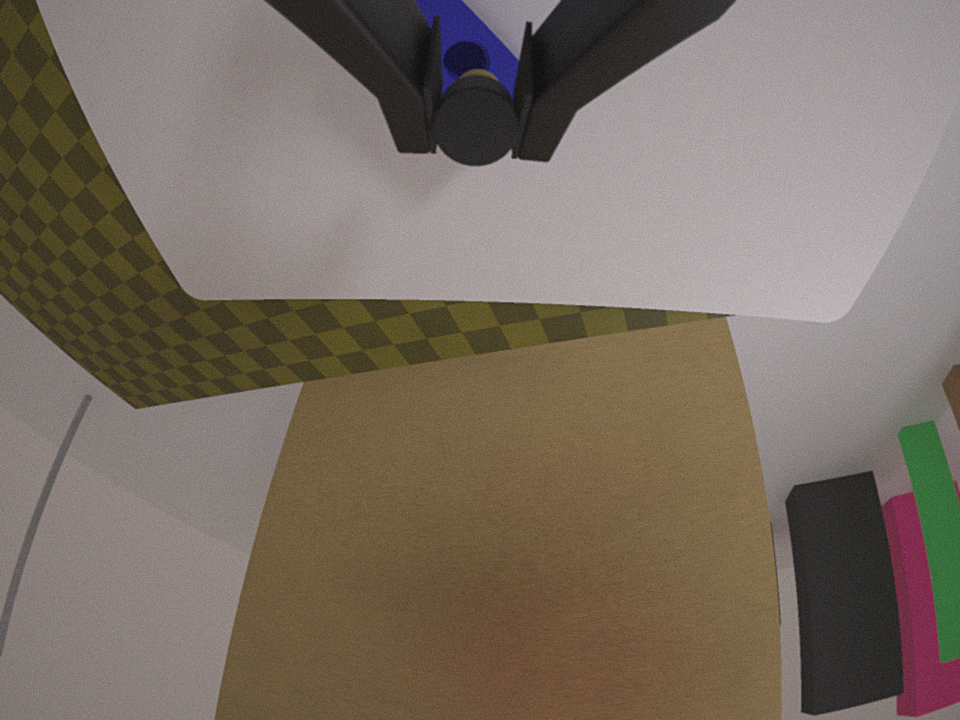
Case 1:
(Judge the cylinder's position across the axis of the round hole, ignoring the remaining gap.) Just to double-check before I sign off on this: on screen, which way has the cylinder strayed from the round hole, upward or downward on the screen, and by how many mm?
Downward, 4 mm
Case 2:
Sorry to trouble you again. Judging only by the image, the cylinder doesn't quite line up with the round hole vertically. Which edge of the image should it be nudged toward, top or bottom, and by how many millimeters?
Top, 4 mm
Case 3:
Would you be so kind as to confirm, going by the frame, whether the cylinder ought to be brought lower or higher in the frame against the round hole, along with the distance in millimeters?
Higher, 4 mm
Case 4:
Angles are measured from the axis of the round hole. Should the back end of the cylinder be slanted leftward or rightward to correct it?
It should be slanted rightward.
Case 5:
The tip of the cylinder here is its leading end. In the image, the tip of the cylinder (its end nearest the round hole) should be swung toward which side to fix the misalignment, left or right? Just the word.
left
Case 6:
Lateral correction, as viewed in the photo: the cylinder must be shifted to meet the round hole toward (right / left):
Left
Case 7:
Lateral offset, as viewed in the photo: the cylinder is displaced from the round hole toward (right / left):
Right
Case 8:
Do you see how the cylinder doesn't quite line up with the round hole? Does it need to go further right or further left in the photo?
It needs to go further left.
